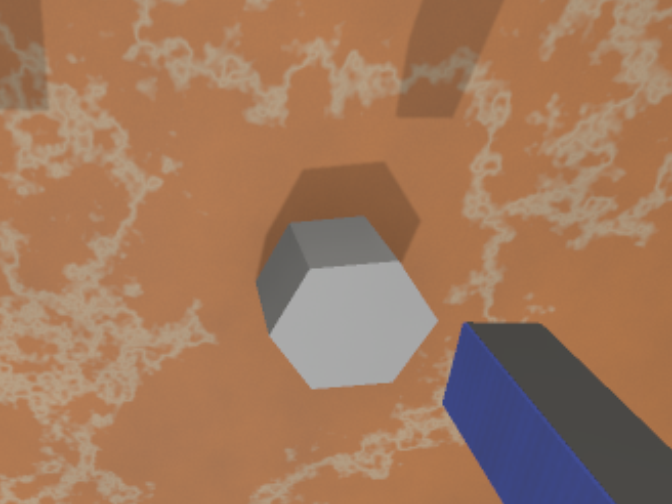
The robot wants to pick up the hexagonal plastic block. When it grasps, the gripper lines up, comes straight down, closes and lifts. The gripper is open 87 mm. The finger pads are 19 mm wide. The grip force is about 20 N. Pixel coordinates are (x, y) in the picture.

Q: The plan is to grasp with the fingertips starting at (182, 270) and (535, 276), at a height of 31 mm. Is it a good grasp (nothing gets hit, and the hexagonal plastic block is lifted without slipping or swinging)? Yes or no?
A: No
